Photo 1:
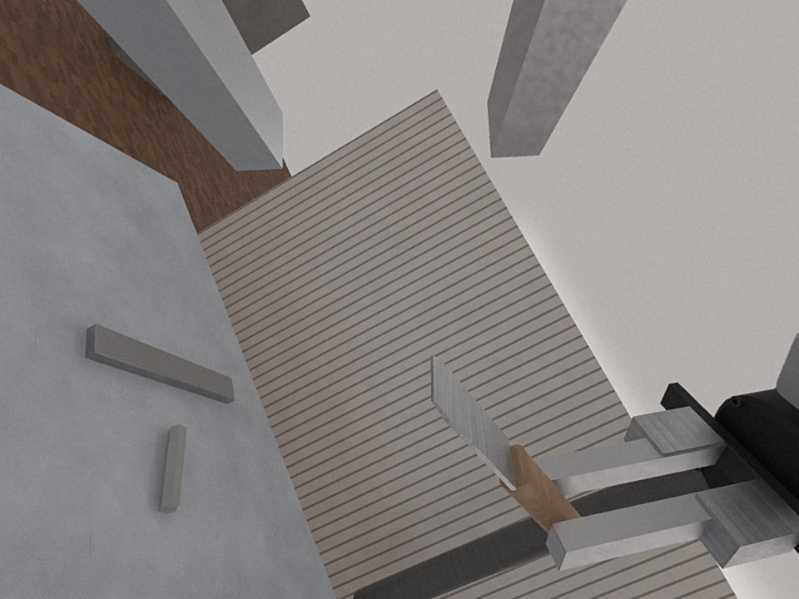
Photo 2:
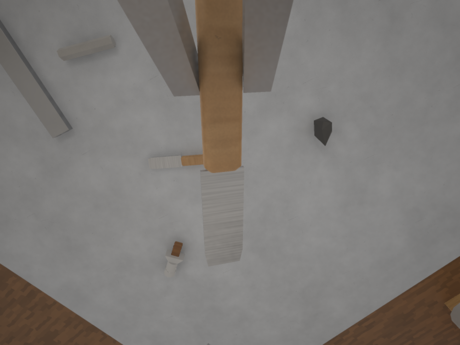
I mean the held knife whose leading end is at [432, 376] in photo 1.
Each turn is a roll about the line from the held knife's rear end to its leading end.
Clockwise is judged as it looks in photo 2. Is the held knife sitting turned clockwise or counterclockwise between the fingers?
Counterclockwise
